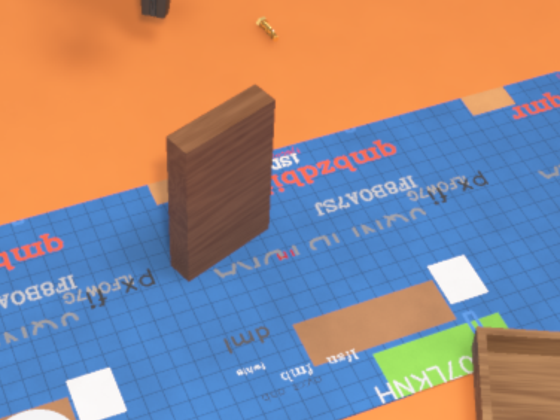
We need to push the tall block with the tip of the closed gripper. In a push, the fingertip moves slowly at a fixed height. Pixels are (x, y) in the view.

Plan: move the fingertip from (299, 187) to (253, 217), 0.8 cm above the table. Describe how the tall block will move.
It slides along with almost no turn.

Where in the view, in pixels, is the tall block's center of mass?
(221, 185)

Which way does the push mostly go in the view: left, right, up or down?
left
